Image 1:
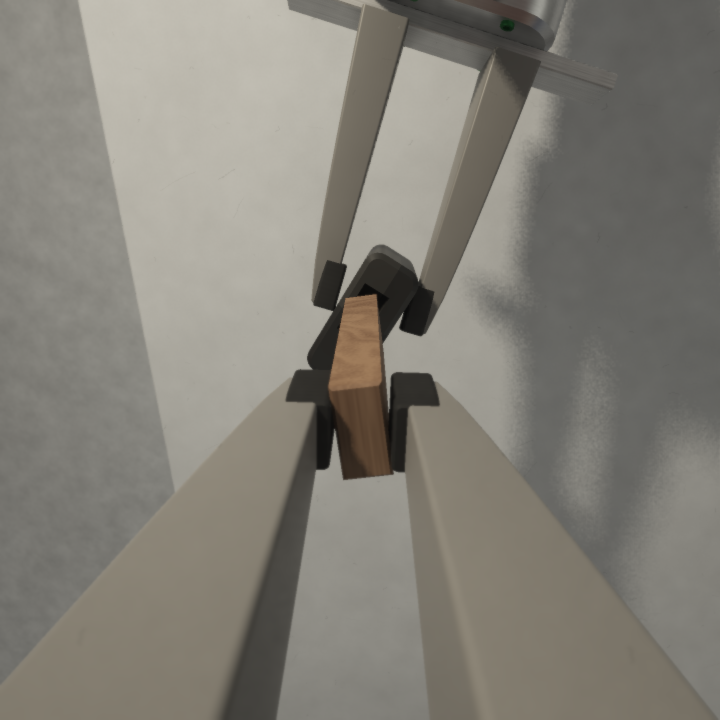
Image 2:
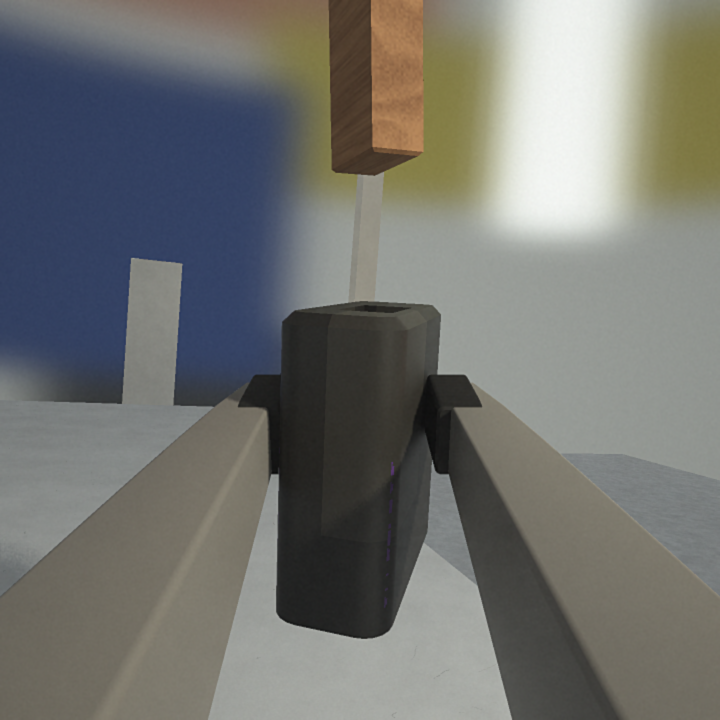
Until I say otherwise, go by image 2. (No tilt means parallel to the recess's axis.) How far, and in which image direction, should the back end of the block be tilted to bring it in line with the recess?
3° to the right
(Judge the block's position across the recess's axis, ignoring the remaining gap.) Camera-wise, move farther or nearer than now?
Farther
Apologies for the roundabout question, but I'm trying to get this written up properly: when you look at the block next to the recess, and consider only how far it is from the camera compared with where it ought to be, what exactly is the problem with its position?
It's too close to the camera
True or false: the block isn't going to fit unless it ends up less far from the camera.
False
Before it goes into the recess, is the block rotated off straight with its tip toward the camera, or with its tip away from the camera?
It's rotated with its tip toward the camera.
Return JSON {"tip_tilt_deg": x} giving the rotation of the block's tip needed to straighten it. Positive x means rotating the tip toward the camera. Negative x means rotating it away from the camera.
{"tip_tilt_deg": -2}
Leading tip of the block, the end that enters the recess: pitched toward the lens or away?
Toward the lens
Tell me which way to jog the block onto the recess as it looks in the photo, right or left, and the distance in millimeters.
Right, 1.7 millimeters
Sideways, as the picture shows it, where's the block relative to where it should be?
Too far left
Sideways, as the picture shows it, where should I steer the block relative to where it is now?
Further right
